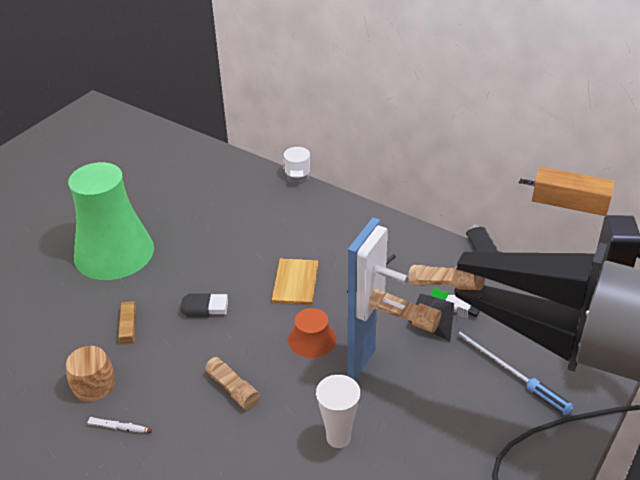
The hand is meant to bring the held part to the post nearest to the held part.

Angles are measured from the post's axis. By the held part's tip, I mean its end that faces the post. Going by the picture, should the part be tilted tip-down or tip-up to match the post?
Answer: tip-up
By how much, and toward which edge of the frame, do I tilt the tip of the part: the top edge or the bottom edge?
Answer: 15° toward the top edge
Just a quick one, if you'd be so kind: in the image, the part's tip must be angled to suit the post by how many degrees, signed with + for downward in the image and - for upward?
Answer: -15°
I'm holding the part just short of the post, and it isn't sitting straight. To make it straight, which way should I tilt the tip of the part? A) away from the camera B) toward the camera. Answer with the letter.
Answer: B
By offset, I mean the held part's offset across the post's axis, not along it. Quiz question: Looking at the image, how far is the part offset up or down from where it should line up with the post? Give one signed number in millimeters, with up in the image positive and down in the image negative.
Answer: +6 mm
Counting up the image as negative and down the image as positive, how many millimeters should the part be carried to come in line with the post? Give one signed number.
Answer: +6 mm
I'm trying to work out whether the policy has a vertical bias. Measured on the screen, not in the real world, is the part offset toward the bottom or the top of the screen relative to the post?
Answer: Top
